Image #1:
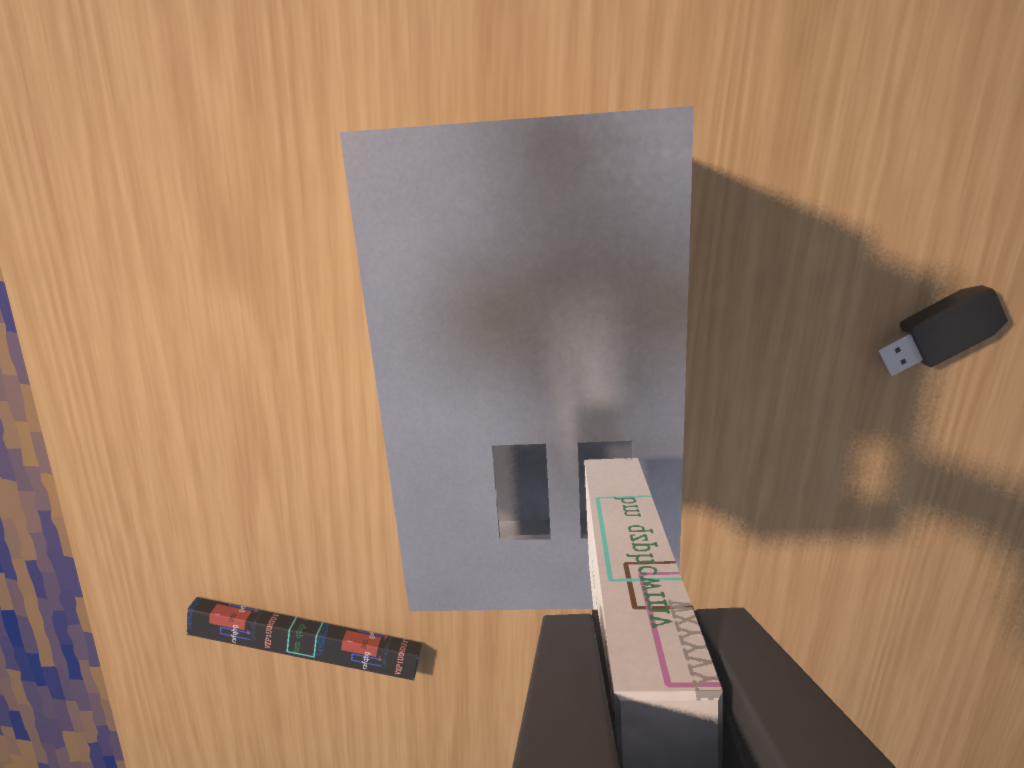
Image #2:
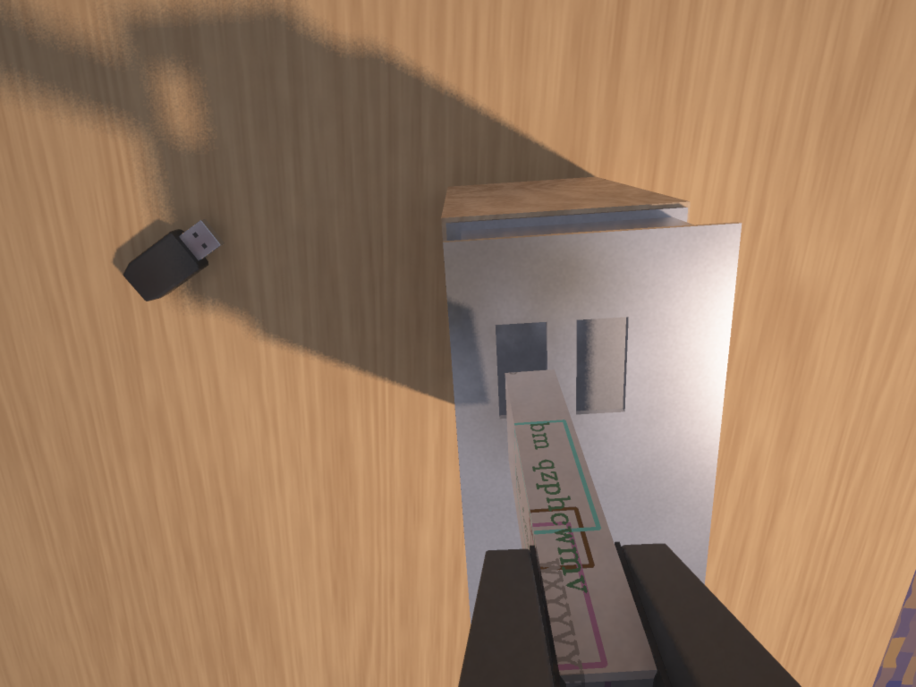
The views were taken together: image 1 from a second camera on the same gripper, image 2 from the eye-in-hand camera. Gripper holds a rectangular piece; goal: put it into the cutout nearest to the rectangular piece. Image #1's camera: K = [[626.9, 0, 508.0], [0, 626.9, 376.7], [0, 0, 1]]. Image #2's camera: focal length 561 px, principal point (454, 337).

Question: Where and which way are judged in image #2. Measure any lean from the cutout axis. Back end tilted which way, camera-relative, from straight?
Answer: Away from the camera.

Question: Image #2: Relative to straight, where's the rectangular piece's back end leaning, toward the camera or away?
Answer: It's leaning away from the camera.

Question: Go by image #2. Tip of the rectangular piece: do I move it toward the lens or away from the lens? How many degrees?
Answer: Away from the lens, 7°

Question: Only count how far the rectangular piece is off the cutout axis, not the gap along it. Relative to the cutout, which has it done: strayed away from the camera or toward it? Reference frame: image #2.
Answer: away

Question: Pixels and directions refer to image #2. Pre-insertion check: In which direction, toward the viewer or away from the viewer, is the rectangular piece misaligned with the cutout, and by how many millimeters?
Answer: Away from the viewer, 3.4 mm

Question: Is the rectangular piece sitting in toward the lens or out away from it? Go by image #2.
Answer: out
